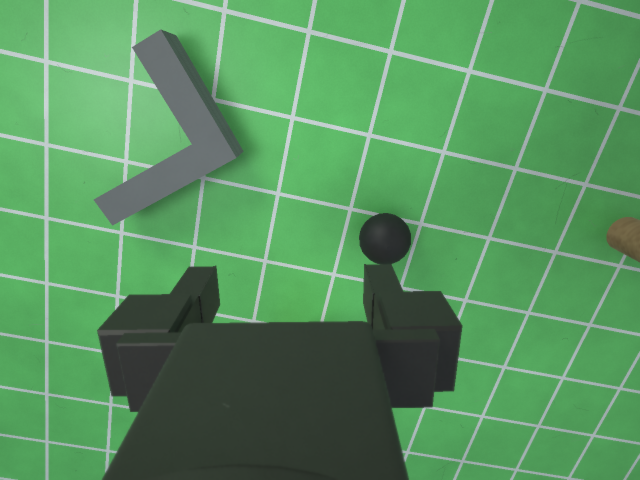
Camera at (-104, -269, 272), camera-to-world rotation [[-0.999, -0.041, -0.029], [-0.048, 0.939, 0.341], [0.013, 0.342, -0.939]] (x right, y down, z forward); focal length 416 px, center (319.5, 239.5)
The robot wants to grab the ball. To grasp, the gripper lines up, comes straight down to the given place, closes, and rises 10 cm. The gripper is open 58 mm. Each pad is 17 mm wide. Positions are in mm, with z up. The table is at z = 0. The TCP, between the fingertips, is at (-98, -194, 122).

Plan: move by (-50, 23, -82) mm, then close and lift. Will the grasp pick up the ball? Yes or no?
No

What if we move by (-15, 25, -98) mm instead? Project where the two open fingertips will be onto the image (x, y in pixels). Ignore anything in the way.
(276, 253) and (367, 252)
